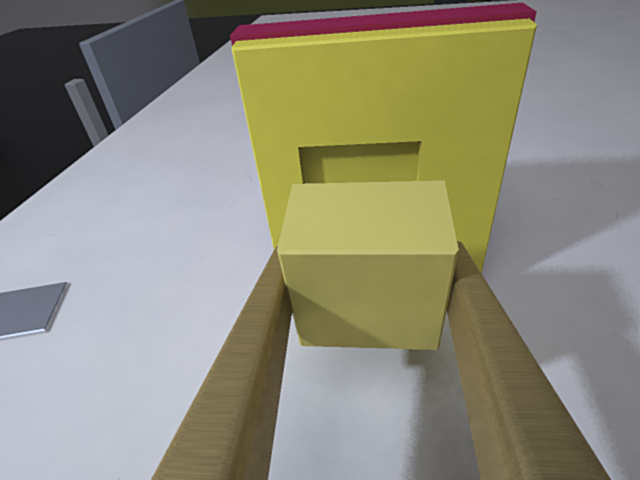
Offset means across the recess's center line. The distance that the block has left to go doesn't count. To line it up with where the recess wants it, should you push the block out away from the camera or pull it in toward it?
Push out
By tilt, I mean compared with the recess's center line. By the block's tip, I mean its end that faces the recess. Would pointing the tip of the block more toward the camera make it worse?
Yes
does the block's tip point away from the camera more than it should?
no
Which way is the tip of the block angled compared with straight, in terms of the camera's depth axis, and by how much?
Toward the camera, 5°
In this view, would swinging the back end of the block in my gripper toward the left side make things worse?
Yes
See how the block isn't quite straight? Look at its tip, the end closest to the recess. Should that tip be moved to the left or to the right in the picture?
Left
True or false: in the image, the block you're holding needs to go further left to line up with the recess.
True
